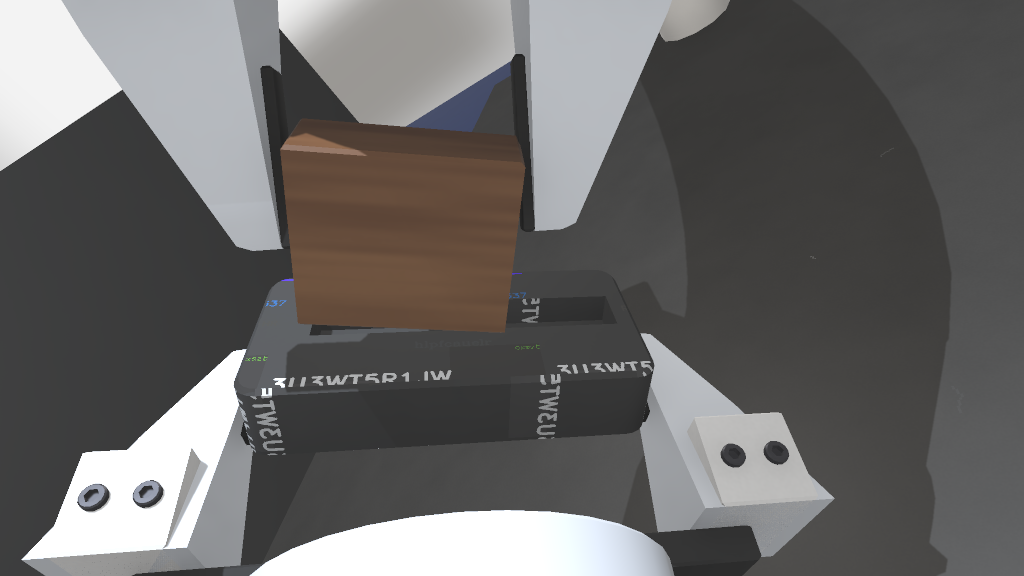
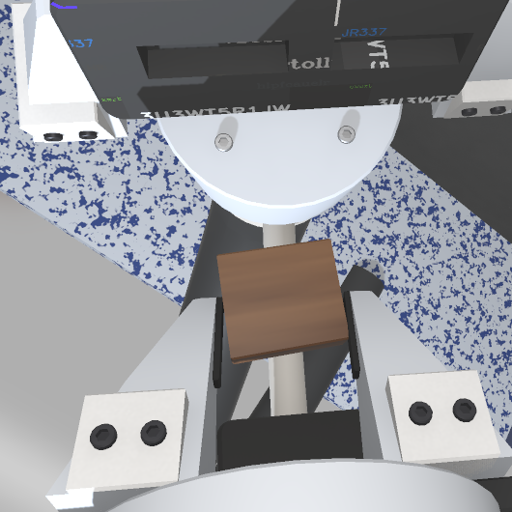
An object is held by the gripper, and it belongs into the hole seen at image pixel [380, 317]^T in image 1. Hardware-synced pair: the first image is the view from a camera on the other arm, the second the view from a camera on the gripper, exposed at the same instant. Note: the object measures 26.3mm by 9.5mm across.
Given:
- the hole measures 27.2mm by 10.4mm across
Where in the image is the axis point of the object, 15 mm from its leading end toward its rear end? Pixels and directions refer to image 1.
(407,209)
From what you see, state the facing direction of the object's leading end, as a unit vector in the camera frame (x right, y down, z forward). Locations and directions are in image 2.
[-0.19, -0.94, 0.28]
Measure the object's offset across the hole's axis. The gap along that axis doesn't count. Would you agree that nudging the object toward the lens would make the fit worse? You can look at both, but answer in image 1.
Yes
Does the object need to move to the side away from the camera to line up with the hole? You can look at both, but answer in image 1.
Yes
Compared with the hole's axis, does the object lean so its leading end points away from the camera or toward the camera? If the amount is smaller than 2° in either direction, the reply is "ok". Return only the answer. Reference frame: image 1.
ok
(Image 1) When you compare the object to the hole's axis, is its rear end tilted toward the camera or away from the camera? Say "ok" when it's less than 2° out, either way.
ok
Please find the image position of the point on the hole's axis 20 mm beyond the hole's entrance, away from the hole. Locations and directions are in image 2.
(223,155)
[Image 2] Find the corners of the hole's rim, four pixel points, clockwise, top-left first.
(136,46), (288,40), (288,72), (148,79)
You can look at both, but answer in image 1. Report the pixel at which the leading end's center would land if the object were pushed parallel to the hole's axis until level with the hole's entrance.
(415,451)
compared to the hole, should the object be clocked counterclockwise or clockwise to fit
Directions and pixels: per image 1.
counterclockwise
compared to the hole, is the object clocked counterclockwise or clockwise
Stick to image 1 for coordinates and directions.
clockwise
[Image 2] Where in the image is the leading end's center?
(273,251)
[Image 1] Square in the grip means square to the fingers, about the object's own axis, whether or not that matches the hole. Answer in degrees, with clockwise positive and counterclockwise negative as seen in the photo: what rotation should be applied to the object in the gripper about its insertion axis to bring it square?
-3°
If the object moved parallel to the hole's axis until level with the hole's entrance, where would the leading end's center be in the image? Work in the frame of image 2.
(264,146)
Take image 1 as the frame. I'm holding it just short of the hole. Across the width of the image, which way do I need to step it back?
To the left.
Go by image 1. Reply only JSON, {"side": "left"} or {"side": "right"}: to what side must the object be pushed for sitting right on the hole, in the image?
{"side": "left"}
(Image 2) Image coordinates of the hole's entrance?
(216,60)
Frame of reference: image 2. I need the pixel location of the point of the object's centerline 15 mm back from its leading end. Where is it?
(284,313)
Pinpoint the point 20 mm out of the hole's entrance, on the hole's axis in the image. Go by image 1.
(372,232)
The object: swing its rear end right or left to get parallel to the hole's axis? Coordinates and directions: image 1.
Left
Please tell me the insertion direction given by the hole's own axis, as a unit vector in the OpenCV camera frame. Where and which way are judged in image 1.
[-0.04, 0.84, 0.54]
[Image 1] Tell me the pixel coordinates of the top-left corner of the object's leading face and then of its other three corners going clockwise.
(315,286), (497,296), (500,332), (302,324)
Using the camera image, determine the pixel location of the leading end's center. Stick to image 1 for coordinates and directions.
(406,309)
